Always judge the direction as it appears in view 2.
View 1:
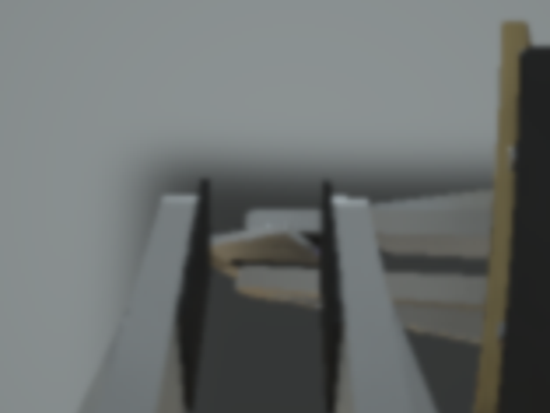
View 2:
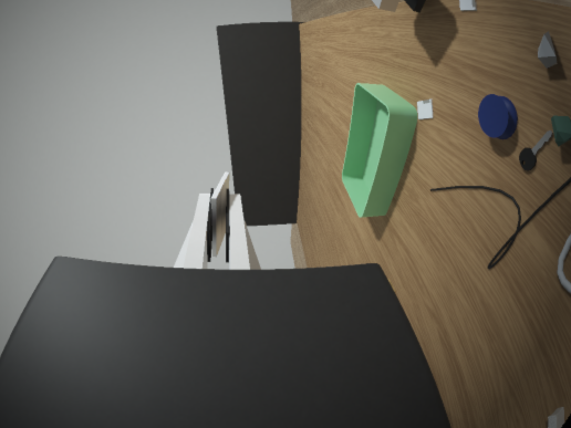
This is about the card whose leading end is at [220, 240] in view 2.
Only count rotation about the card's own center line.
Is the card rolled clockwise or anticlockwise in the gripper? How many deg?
13° clockwise
